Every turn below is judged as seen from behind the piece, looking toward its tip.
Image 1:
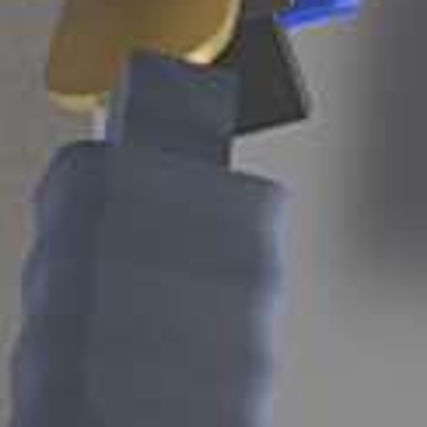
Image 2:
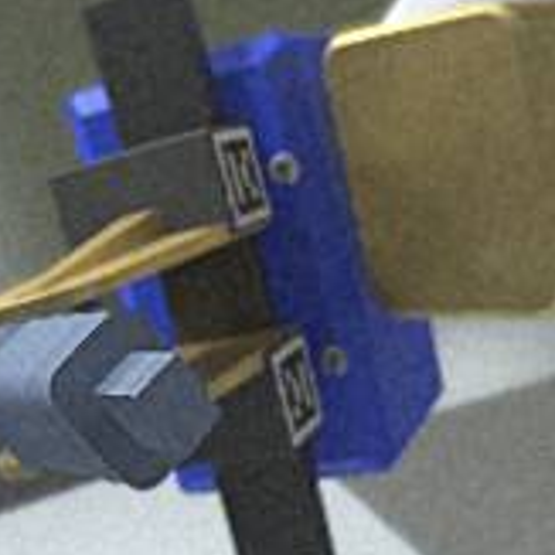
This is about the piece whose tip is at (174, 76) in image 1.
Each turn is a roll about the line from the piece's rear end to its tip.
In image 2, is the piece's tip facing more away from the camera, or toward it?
toward
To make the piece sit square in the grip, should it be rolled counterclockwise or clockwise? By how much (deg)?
counterclockwise, 26°
